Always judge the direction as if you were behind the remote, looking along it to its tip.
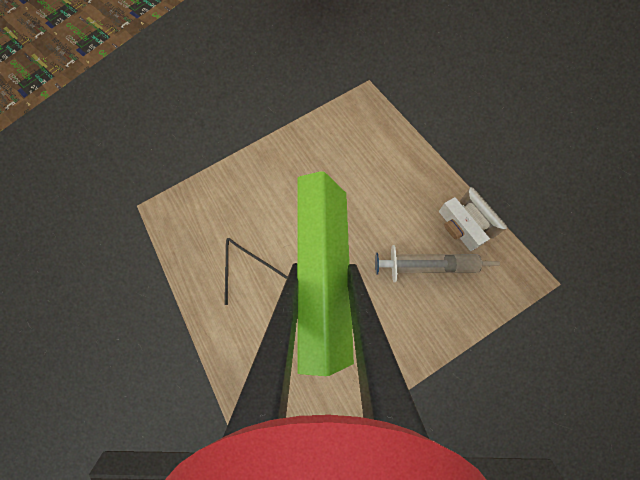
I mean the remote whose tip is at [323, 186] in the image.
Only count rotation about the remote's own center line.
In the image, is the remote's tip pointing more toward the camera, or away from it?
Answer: away
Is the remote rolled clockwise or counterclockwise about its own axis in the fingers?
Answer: counterclockwise
